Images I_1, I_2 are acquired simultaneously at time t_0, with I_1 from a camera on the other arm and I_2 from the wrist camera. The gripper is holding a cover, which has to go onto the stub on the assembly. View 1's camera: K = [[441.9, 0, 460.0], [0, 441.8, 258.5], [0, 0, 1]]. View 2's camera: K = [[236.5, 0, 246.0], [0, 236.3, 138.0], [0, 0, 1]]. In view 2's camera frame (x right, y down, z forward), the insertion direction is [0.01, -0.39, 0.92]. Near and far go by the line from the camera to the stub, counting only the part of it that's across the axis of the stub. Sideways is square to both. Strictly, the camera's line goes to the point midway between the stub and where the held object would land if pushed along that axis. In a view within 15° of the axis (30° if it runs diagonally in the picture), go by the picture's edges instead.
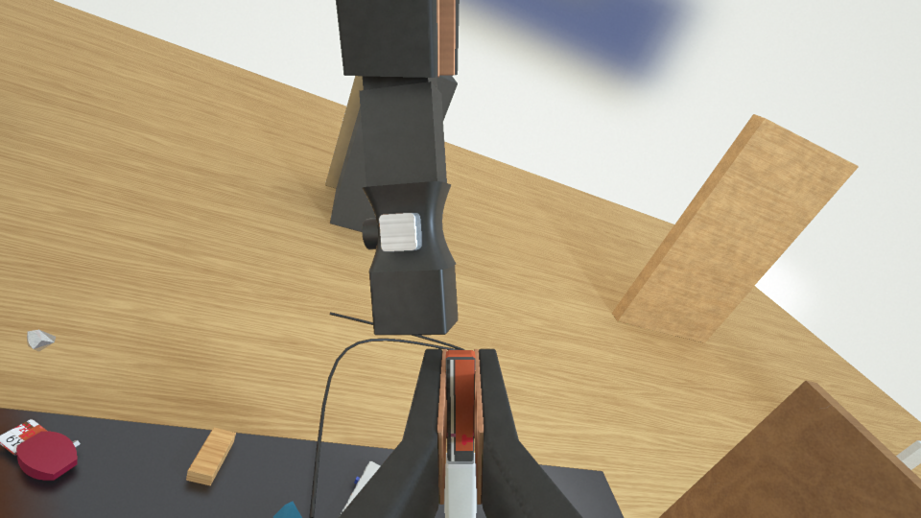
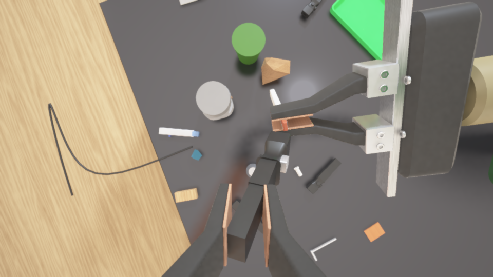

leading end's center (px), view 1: (417, 327)
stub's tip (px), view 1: (460, 352)
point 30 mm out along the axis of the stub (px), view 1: (460, 216)
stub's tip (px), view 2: (285, 126)
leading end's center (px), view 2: (280, 143)
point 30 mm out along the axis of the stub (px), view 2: (293, 147)
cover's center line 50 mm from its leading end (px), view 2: (257, 196)
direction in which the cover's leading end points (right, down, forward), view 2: [0.32, -0.48, 0.82]
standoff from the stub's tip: 2.9 mm
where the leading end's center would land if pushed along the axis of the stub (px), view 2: (279, 141)
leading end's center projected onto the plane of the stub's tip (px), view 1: (418, 338)
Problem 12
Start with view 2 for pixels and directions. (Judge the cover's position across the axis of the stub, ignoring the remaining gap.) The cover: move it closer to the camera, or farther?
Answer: Closer
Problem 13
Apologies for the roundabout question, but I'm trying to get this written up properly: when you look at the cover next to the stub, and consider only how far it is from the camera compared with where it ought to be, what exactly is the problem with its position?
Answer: It's too far from the camera
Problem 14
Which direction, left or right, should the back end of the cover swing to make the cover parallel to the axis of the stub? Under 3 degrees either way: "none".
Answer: right
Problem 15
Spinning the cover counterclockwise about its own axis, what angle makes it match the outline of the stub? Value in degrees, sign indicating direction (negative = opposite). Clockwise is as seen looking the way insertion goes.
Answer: 11
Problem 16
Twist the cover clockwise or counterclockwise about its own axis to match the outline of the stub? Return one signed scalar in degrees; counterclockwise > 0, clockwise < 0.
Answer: 11
